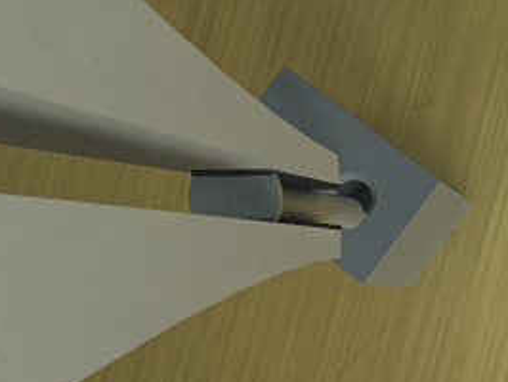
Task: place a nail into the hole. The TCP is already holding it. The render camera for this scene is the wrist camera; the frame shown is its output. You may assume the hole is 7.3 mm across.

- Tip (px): (364, 215)
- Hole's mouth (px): (351, 196)
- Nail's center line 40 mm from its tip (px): (267, 202)
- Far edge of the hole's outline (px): (334, 191)
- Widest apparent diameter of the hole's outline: 37 px
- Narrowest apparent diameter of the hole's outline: 36 px
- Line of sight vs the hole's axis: 18°
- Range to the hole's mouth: 18.3 cm
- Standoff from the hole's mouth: 7.5 mm
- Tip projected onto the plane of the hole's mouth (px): (375, 218)

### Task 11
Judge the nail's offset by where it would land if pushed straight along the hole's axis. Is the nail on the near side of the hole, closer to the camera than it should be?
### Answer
Yes

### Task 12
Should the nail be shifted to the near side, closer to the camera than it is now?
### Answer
No

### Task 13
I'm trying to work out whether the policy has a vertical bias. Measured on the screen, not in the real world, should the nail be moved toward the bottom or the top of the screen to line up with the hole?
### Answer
Top

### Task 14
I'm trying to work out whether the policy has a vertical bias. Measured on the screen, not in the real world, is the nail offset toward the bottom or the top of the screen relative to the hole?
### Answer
Bottom

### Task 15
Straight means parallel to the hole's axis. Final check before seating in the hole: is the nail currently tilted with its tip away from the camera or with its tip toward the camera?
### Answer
It is tilted with its tip 2° toward the camera.

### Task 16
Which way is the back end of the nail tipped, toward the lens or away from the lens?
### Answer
Away from the lens

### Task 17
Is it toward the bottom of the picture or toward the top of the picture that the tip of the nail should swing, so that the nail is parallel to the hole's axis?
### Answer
Down

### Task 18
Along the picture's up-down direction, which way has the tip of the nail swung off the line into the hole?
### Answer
Upward
